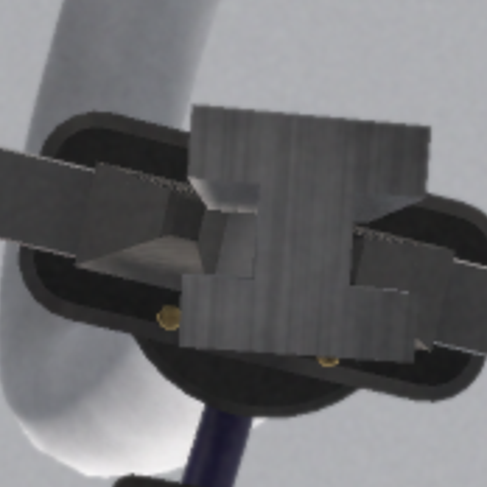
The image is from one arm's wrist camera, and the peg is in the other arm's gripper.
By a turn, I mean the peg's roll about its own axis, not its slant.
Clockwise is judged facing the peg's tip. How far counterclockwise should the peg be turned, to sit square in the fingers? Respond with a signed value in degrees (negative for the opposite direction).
-9
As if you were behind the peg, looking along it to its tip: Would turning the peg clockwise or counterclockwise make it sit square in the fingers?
Counterclockwise
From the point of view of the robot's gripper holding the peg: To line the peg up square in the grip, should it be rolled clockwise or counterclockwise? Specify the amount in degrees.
9 degrees counterclockwise
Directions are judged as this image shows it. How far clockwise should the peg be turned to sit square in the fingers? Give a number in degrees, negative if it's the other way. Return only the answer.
9
